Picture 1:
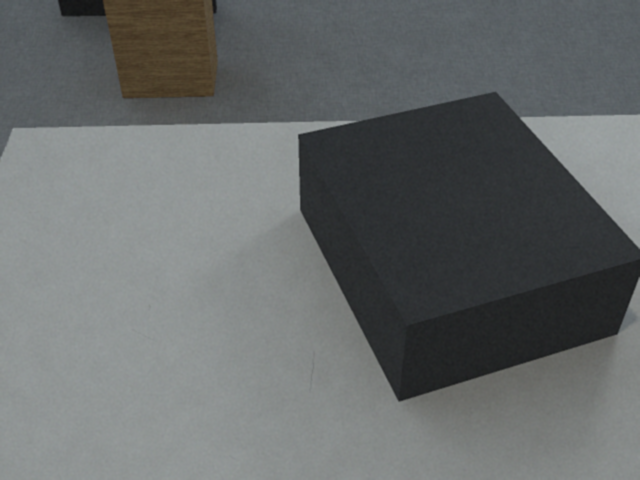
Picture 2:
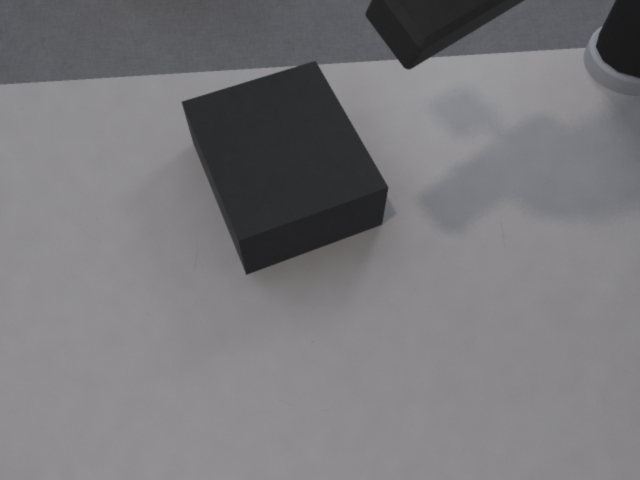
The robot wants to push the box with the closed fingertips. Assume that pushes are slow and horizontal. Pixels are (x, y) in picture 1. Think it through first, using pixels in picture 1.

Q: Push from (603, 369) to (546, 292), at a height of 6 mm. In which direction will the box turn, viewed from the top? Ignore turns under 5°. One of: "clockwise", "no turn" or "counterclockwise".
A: Center of mass: (452, 230)
Looking along the push, its line passes 41 mm right of the center of mass.
Pushing on the right turns it counterclockwise.
Answer: counterclockwise
